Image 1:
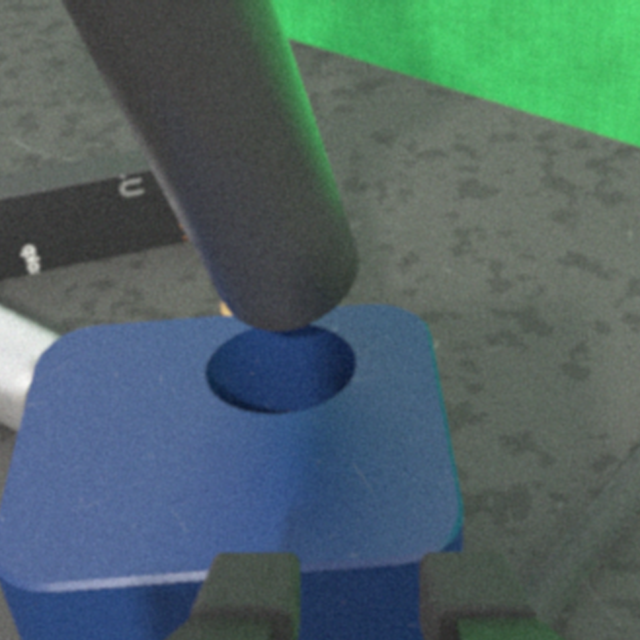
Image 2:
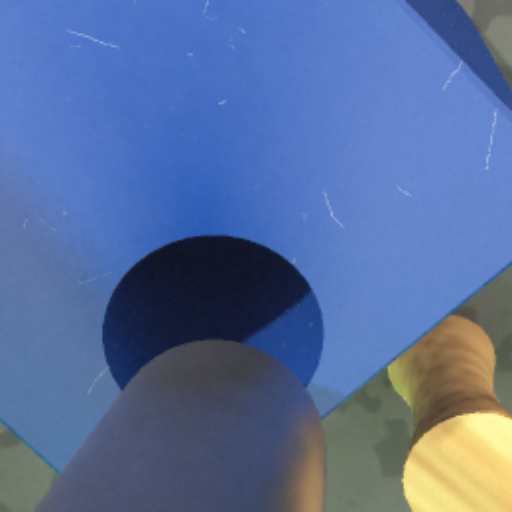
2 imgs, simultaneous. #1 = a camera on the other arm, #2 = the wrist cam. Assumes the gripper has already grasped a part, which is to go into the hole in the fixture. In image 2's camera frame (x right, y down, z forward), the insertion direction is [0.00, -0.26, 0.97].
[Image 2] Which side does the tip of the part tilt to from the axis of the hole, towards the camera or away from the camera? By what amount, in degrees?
Away, 22 degrees
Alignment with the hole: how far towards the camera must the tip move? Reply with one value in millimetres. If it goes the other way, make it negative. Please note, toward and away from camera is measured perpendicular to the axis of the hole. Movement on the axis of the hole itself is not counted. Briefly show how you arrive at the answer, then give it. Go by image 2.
Image 2: tip at [217, 449], hole at [213, 336]
Image 1: tip at [290, 275], hole at [280, 366]
Let g be the gap along the axis, d the offset away from image 2's camera, and s the offset to the right in image 2
s ≈ -0.1 mm
In image 2 it looks 13.7 mm out along the axis: 0.5 g + 0.87 d = 13.7
In image 1 it looks 16.8 mm out along the axis: 0.8 g + 0.43 d + 0.42 s = 16.8
Solving: g = 18.2 mm, d = 5.3 mm
Final answer: 5.3
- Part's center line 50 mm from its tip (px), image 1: [206, 82]
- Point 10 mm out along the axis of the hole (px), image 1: [275, 324]
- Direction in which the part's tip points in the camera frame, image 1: [0.22, 0.45, 0.87]
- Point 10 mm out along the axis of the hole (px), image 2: [214, 375]
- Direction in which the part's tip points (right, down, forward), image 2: [0.10, 0.12, 0.99]
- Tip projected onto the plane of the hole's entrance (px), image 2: [213, 372]
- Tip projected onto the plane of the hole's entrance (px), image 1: [298, 352]
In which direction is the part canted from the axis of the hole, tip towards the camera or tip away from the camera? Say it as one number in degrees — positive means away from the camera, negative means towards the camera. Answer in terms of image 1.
19
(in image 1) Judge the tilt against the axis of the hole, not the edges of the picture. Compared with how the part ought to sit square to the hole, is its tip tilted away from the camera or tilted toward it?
Away from the camera
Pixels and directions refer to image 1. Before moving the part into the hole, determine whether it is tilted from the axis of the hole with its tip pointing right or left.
Right
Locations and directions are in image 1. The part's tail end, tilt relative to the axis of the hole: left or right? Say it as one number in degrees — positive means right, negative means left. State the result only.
-11
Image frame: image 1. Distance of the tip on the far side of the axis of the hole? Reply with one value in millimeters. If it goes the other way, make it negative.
3.9
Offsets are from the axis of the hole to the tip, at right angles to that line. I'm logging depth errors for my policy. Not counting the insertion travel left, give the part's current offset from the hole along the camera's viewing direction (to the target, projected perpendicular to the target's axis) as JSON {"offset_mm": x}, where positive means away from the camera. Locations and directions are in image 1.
{"offset_mm": 3.9}
